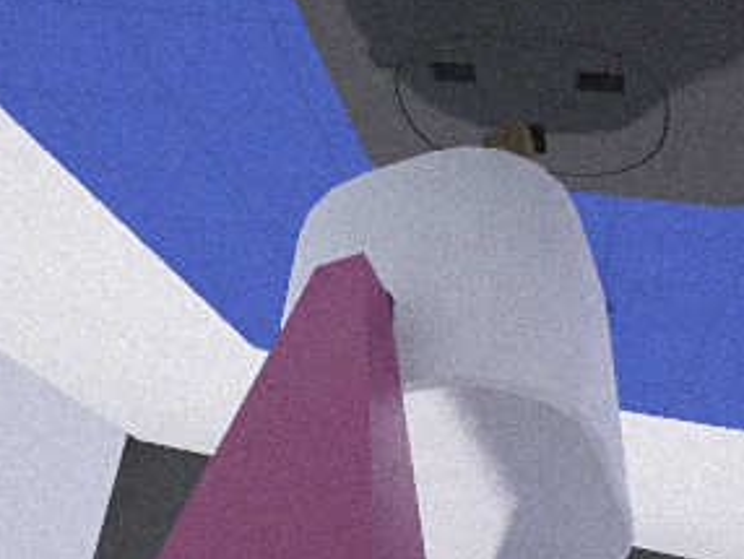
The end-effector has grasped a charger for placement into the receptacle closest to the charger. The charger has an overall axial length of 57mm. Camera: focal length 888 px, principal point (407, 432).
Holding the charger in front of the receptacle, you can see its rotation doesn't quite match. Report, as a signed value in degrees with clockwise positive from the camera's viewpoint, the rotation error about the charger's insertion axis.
-15 degrees
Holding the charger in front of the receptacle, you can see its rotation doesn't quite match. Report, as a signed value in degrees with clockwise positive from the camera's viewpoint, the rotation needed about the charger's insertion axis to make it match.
+15 degrees
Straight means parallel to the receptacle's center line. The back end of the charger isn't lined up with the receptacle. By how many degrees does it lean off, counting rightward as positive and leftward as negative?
+7°
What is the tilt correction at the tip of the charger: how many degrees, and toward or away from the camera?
28° toward the camera
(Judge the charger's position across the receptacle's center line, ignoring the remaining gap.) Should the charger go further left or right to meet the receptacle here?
right
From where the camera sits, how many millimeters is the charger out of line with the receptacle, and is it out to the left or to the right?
7.7 mm, to the left
